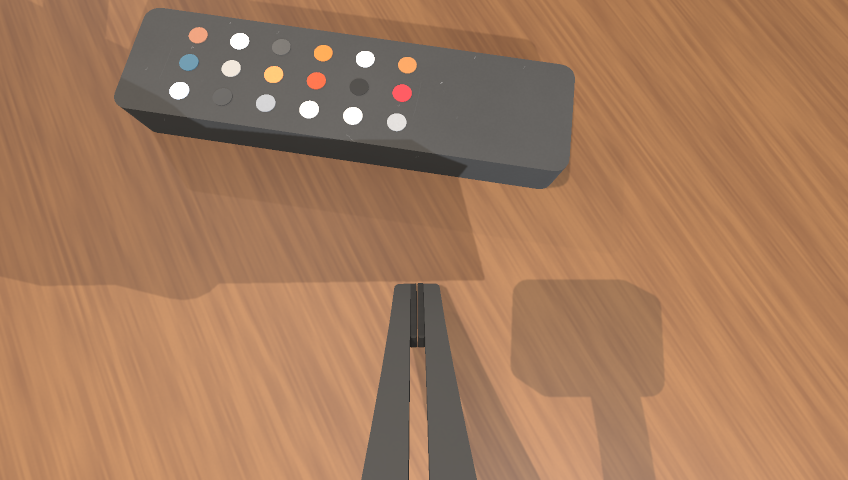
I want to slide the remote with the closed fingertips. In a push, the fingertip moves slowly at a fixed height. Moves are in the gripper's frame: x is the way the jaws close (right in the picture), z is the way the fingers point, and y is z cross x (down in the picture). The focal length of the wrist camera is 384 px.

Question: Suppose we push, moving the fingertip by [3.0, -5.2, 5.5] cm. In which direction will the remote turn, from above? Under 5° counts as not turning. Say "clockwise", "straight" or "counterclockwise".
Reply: counterclockwise
